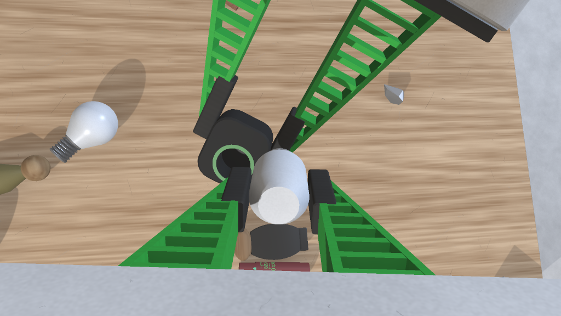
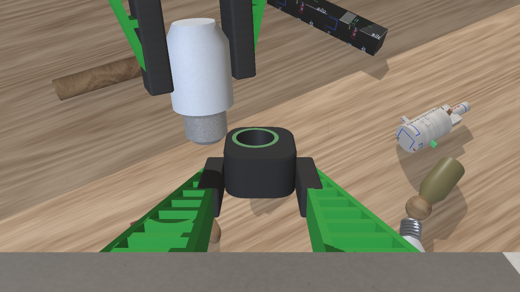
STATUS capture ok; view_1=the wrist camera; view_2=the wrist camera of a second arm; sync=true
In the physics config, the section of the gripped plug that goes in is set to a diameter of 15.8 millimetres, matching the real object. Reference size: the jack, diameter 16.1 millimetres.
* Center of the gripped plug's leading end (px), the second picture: (207, 138)
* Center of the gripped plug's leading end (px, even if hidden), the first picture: (279, 163)
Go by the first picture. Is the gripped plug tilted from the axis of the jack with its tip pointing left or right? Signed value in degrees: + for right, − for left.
-3
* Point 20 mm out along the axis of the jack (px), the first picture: (225, 181)
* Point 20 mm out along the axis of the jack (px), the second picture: (255, 91)
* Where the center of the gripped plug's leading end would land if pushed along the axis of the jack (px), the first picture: (280, 159)
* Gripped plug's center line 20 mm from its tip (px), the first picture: (279, 180)
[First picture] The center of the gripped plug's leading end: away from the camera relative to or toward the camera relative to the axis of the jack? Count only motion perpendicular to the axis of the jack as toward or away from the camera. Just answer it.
Toward
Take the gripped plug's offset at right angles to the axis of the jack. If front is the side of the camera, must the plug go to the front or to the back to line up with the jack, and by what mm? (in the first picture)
To the back, 9.9 mm.
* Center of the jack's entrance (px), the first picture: (233, 164)
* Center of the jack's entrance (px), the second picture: (255, 137)
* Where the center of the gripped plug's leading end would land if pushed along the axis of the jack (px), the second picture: (208, 151)
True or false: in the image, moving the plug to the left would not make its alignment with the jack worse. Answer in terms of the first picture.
True
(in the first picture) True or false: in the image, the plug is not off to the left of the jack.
True
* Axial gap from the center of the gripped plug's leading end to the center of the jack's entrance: 5.5 mm
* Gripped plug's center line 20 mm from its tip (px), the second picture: (201, 88)
